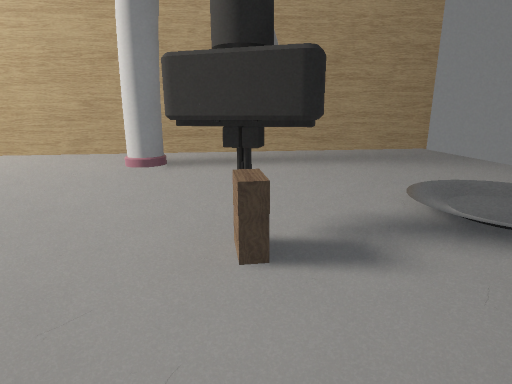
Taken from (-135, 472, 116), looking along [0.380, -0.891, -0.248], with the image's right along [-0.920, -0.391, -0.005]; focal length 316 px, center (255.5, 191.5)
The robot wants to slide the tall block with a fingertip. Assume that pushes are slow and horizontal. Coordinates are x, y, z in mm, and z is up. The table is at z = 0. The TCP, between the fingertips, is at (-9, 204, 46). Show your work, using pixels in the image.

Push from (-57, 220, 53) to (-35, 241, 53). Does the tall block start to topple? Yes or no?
Center of mass: (249, 213)
Path: (287, 187) to (254, 190)
The push is 53 mm up, and the edge of the base is 13 mm past the center of mass.
Tipping takes table friction over about 0.2, and most tables have more.
Answer: Yes
